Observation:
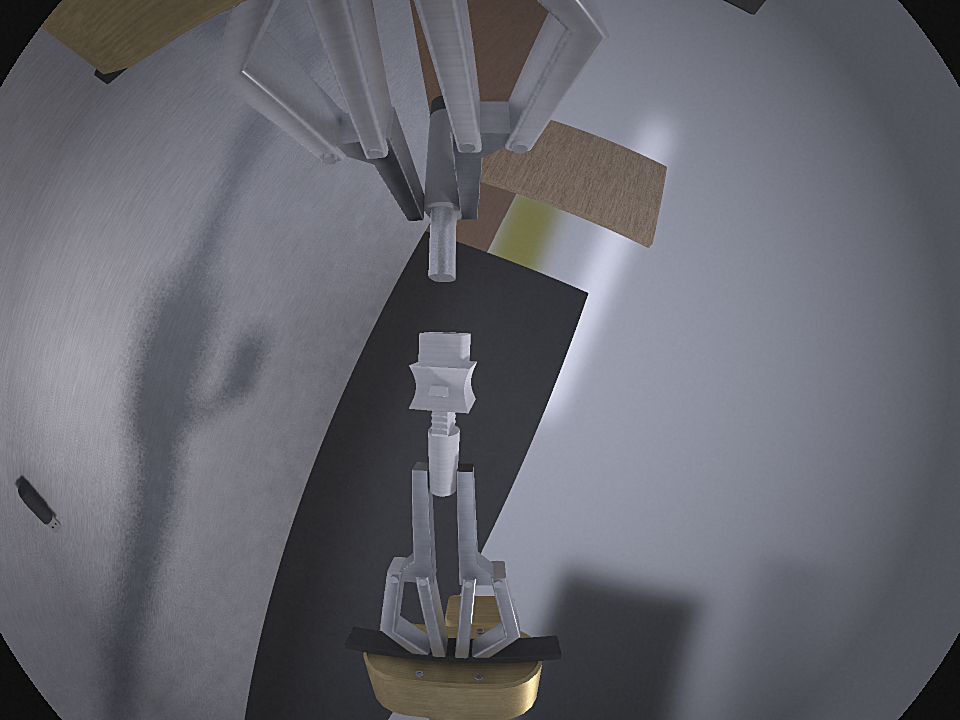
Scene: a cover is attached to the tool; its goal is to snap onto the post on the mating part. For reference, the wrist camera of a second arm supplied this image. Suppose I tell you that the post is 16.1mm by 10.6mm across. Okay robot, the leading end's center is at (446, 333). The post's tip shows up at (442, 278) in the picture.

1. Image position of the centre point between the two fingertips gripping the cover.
(443, 467)

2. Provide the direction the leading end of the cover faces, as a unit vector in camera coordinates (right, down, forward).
[0.04, -0.99, -0.11]

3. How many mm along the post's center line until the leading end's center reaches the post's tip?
24.9 mm

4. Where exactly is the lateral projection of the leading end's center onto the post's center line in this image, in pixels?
(441, 333)

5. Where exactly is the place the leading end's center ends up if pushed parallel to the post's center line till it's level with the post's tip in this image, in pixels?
(447, 277)

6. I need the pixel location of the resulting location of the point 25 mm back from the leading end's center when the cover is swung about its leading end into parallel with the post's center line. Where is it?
(446, 390)

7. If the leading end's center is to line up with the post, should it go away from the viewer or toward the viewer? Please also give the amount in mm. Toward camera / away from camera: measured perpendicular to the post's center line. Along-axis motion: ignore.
0.6 mm away

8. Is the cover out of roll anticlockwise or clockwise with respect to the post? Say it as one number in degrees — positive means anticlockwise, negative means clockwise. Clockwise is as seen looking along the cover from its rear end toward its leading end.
-3

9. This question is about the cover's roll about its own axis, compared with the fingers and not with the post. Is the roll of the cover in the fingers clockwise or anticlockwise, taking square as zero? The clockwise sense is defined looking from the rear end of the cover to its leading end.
anticlockwise

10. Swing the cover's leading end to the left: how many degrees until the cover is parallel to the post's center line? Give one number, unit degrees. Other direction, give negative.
2

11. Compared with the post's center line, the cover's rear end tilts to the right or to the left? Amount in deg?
2 deg left

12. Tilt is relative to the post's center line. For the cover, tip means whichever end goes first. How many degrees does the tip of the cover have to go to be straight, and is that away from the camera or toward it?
6°, away from the camera

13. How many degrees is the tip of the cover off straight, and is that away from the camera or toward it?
6°, toward the camera

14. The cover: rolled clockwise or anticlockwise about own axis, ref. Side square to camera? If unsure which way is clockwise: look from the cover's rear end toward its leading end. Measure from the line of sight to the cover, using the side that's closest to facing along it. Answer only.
anticlockwise
